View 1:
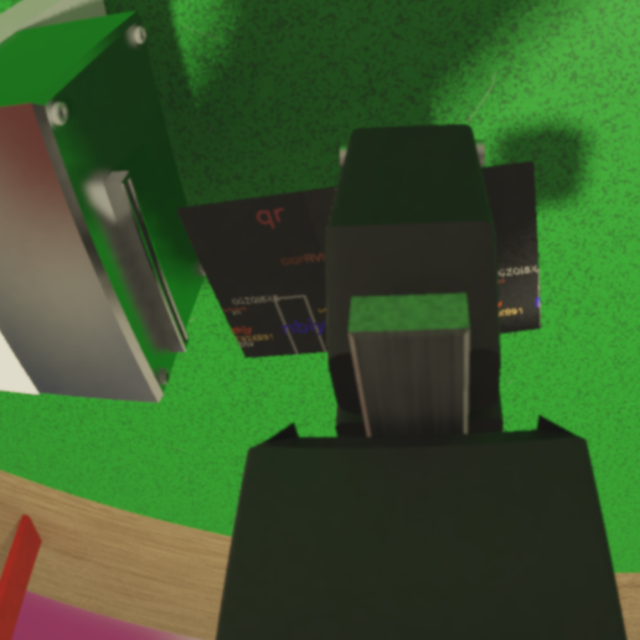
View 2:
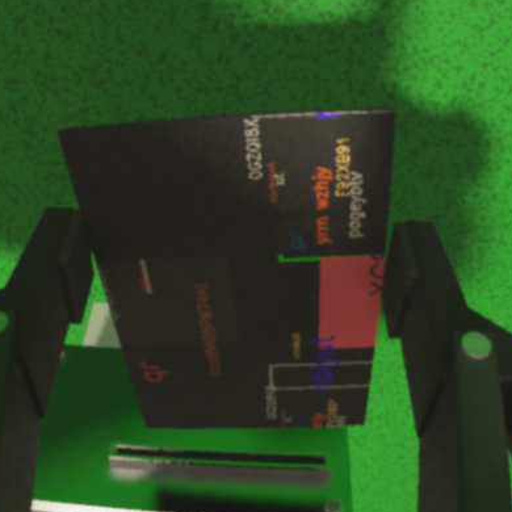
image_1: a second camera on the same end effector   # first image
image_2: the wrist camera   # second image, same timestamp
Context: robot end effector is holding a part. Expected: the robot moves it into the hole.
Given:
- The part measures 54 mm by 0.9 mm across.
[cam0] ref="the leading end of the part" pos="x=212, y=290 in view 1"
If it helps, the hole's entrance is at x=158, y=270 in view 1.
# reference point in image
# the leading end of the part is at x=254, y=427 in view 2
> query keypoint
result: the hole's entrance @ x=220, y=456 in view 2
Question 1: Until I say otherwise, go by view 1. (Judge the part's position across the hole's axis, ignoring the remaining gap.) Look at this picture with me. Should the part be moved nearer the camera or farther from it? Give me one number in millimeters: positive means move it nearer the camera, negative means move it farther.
+6.0 mm

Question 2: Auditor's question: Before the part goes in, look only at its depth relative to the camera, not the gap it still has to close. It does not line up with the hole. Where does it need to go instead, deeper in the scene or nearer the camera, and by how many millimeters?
Nearer the camera, 6.0 mm
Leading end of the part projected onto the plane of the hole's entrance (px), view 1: x=168, y=290
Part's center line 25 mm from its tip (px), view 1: x=300, y=281
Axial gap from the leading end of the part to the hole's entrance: 13.5 mm
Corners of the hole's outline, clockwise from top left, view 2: x=118, y=446, x=324, y=457, x=324, y=463, x=116, y=452
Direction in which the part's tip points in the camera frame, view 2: [0.14, 0.73, 0.67]
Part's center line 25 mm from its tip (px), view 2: x=249, y=364

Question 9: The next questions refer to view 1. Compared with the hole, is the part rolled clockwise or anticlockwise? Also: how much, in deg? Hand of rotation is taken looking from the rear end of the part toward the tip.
0 degrees

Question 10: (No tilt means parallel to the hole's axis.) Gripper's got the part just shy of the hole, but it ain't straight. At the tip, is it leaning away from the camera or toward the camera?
Away

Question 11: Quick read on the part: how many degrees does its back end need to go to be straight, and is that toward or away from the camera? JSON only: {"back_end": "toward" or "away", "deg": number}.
{"back_end": "away", "deg": 4}
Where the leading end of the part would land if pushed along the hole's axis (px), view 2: x=251, y=455

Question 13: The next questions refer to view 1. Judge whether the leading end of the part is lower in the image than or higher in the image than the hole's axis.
Lower

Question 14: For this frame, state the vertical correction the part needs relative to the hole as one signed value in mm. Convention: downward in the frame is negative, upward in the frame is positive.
+5.5 mm
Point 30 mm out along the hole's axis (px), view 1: x=265, y=268

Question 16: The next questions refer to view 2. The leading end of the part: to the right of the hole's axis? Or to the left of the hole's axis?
Right
